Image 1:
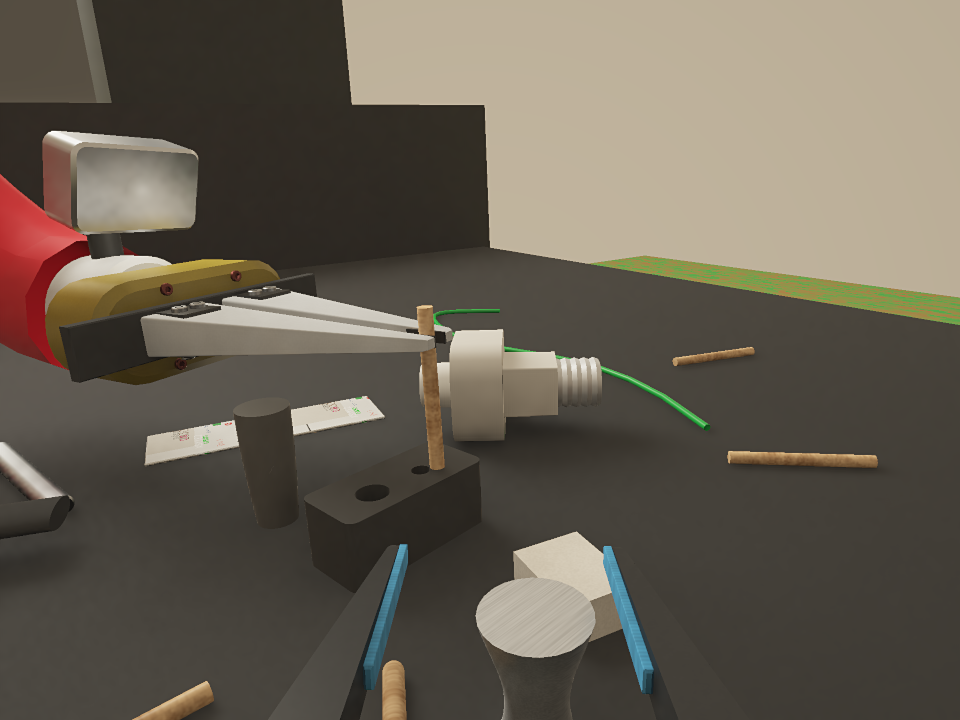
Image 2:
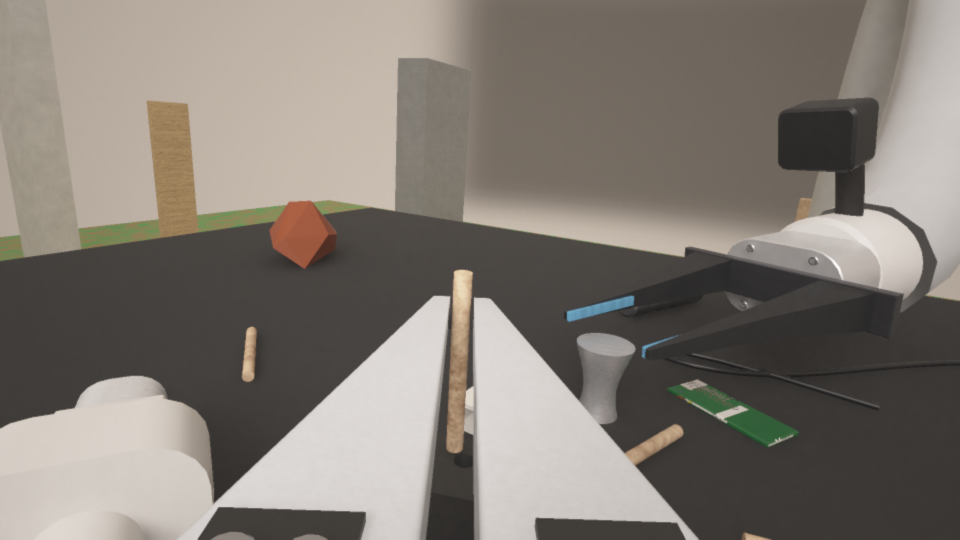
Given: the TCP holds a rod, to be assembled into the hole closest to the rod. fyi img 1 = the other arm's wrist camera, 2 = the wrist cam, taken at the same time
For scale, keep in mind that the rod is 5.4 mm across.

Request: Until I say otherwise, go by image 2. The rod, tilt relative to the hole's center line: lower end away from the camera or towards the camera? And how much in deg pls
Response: Away, 1 degree
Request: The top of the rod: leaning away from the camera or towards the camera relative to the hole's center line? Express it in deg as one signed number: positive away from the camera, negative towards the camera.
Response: -1
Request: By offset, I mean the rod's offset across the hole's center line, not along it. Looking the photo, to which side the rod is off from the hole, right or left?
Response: Left
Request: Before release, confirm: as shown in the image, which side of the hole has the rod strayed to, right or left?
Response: Left
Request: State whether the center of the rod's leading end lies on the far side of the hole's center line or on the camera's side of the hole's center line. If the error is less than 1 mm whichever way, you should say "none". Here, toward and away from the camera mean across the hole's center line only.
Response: Far side
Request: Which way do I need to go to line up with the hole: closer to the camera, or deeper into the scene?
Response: Closer to the camera.
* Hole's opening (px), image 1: [420, 469]
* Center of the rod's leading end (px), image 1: [437, 466]
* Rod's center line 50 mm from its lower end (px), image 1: [426, 331]
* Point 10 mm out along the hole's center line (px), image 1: [418, 444]
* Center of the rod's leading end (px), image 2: [454, 447]
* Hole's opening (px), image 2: [464, 460]
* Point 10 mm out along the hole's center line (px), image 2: [466, 432]
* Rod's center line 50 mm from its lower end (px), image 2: [461, 300]
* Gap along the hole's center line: 0.9 mm
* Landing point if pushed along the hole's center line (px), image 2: [454, 450]
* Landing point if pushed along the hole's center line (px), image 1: [437, 468]
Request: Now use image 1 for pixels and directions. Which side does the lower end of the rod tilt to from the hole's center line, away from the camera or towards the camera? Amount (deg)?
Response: Towards, 1 degree
